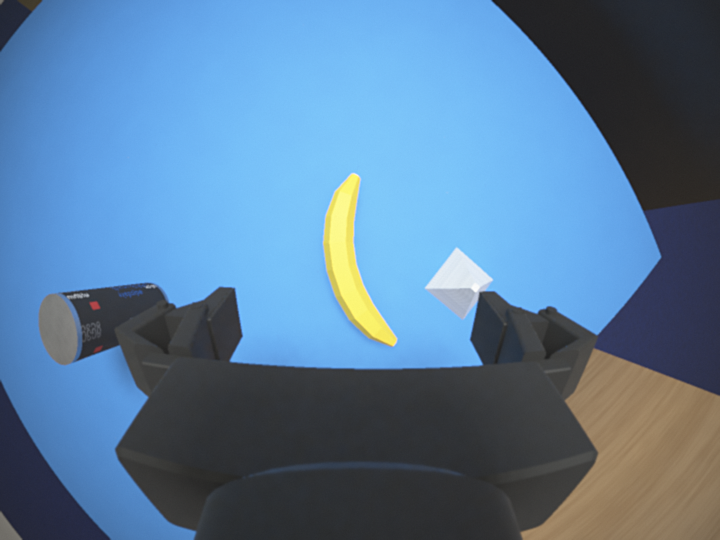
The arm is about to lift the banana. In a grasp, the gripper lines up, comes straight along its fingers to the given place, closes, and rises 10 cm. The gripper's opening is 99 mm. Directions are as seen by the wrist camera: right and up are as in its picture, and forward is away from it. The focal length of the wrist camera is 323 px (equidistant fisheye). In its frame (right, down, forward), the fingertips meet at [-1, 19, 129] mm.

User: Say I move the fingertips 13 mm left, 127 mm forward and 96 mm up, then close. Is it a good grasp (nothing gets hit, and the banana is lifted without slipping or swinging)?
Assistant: No
